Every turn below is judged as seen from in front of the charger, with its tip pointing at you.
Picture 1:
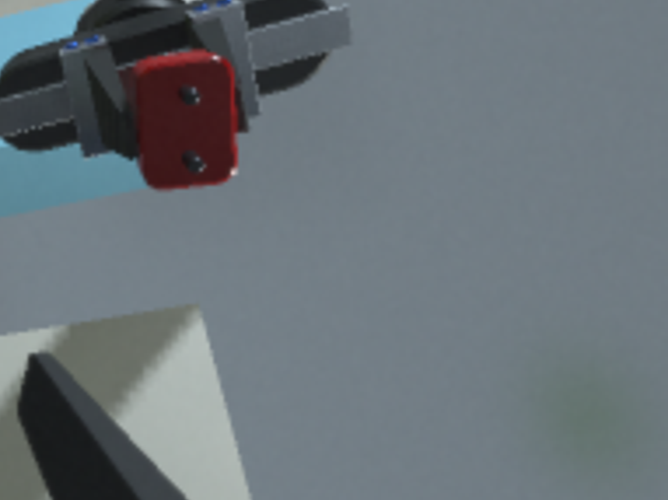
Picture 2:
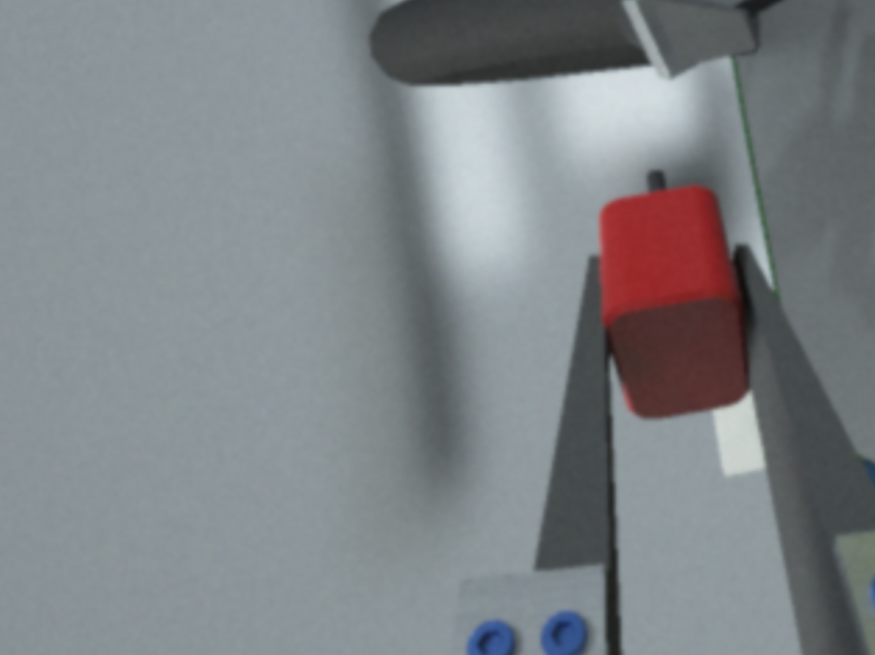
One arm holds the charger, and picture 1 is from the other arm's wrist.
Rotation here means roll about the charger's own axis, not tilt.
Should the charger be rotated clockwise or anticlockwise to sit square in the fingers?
anticlockwise

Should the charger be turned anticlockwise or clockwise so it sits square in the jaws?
anticlockwise
